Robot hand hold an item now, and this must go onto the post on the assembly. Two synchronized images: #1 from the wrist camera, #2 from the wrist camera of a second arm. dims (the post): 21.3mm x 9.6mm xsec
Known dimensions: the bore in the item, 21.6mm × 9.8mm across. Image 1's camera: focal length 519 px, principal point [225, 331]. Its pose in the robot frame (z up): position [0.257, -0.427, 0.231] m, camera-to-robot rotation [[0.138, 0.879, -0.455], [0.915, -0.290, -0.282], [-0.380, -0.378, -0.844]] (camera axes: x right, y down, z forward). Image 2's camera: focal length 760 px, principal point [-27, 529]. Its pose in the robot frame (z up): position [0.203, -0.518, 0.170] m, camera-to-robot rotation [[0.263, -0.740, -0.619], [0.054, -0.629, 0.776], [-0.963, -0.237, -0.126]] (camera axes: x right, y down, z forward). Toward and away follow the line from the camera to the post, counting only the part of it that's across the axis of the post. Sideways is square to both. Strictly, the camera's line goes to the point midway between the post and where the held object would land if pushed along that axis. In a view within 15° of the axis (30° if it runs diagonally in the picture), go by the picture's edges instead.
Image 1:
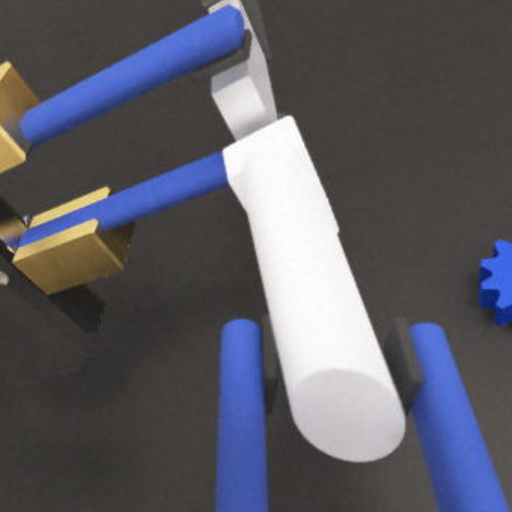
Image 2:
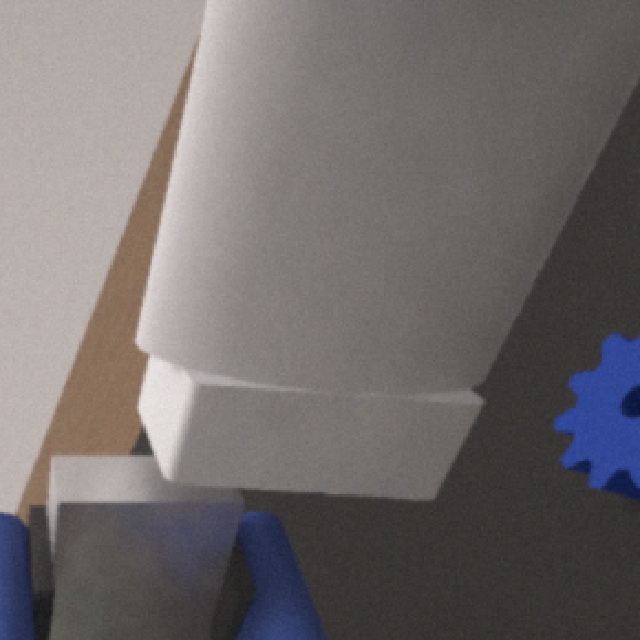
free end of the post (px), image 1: [249, 124]
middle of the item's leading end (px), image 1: [278, 178]
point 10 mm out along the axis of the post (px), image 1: [252, 145]
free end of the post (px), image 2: [144, 478]
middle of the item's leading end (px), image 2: [275, 450]
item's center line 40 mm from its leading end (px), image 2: [419, 49]
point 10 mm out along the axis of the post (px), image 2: [156, 404]
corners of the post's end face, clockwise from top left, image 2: [51, 456], [223, 456], [244, 502], [58, 502]
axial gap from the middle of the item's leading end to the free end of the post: 0.0033 m
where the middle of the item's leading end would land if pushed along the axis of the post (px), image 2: [268, 473]
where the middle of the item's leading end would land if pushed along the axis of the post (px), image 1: [277, 171]
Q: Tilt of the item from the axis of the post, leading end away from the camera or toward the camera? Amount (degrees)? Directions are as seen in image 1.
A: toward, 3.5°
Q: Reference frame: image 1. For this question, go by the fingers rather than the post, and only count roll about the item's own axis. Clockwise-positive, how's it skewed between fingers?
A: -27.1°
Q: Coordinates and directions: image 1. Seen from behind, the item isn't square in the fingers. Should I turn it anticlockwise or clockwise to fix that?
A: clockwise
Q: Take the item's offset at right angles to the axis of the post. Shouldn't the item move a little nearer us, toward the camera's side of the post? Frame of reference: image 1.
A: Yes
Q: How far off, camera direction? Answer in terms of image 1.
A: 14.3 mm too far from the camera.
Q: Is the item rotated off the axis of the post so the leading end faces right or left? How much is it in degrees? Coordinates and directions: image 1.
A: left, 4.0°
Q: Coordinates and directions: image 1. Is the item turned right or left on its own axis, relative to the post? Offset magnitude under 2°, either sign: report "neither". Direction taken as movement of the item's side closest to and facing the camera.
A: neither
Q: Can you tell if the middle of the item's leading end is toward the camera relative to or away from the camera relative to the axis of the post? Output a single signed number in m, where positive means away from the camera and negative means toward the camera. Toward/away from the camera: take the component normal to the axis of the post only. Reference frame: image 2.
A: 0.0062
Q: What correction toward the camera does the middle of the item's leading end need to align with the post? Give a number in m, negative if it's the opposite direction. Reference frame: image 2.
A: 0.0062
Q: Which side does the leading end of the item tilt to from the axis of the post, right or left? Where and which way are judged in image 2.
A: left
